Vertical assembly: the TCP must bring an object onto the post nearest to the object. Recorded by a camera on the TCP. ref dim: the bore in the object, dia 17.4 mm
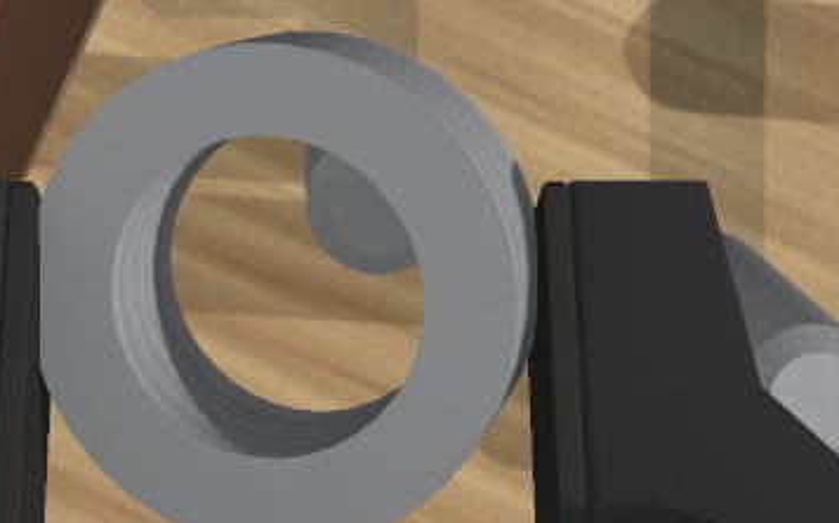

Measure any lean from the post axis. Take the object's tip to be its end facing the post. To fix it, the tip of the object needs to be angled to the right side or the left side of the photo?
It needs to be angled to the left side.
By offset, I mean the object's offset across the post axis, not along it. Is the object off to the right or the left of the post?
It's off to the left.
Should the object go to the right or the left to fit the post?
It should go to the right.
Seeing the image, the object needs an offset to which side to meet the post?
The right
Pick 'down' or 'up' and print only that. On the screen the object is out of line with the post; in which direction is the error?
down
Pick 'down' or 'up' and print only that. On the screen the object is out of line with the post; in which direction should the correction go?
up
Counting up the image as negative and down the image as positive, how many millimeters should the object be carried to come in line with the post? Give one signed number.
-1.7 mm
